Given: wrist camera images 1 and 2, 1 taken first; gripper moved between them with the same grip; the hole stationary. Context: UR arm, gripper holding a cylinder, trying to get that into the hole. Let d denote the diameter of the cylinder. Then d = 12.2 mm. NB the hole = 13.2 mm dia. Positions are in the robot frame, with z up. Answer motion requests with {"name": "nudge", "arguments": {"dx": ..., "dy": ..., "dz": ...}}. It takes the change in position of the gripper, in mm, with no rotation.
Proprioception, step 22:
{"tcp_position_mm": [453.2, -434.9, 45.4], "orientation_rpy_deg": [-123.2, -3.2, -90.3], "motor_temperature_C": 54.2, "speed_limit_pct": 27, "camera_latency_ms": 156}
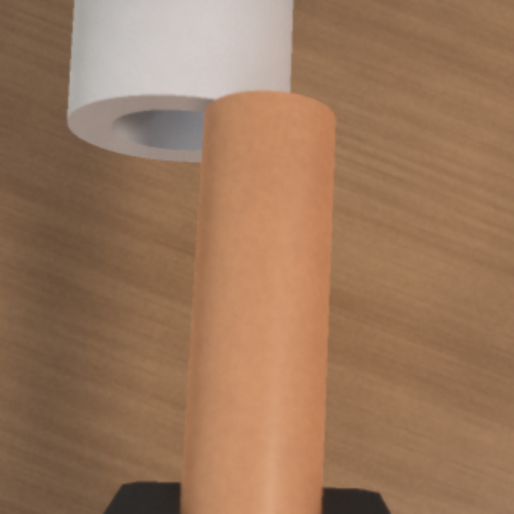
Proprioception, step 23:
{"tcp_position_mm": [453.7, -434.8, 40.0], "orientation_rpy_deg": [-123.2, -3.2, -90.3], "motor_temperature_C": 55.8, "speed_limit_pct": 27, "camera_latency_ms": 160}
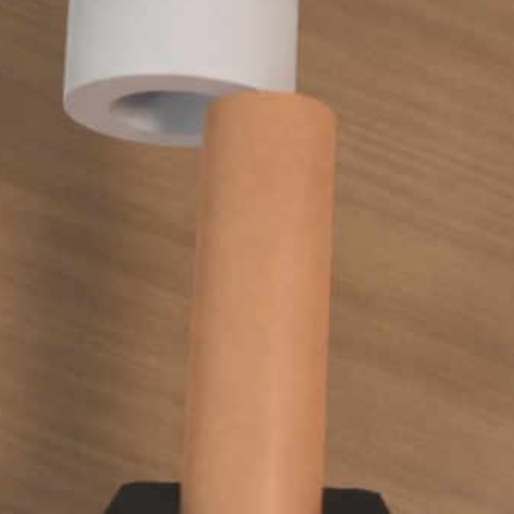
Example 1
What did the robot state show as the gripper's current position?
[453.7, -434.8, 40.0]
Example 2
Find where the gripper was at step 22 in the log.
[453.2, -434.9, 45.4]
